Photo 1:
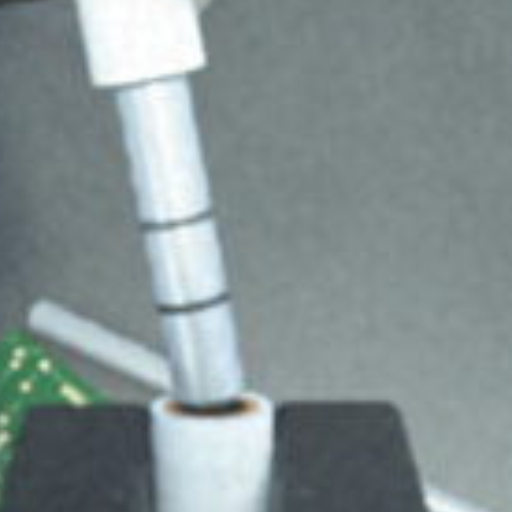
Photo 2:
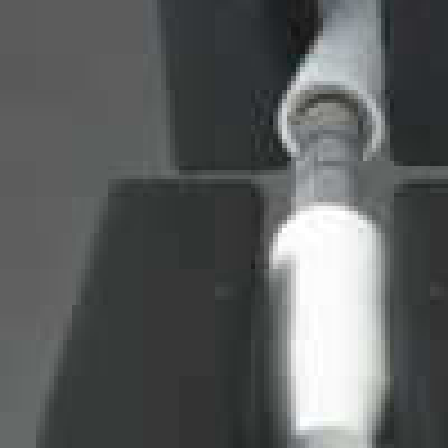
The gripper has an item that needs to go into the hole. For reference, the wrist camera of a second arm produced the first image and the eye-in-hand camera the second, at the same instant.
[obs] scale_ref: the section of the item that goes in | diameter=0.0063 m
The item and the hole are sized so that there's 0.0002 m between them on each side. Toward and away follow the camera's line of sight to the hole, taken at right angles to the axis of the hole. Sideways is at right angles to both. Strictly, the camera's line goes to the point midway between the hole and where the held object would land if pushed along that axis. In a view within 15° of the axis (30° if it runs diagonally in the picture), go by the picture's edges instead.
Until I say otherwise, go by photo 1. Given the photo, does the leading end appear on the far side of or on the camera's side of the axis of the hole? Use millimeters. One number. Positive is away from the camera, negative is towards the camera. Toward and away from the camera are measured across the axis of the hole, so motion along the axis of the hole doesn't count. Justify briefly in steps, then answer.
Photo 1: leading end at (211, 401), hole at (211, 406)
Photo 2: leading end at (329, 126), hole at (330, 124)
Let g be the gap along the axis, d the offset away from photo 1's camera, and s the offset to the right in photo 1
s ≈ 0.0 mm
In photo 1 it looks 0.5 mm out along the axis: 0.96 g + 0.29 d = 0.5
In photo 2 it looks 0.3 mm out along the axis: 0.42 g + 0.79 d + 0.44 s = 0.3
Solving: g = 0.5 mm, d = 0.1 mm
Answer: 0.1
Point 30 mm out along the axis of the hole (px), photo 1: (209, 73)
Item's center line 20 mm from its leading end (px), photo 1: (169, 185)
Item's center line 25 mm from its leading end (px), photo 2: (329, 233)
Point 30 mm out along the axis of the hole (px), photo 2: (267, 260)
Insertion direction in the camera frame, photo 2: [0.16, -0.27, 0.95]
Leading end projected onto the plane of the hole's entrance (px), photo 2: (330, 124)
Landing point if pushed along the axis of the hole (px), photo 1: (211, 406)
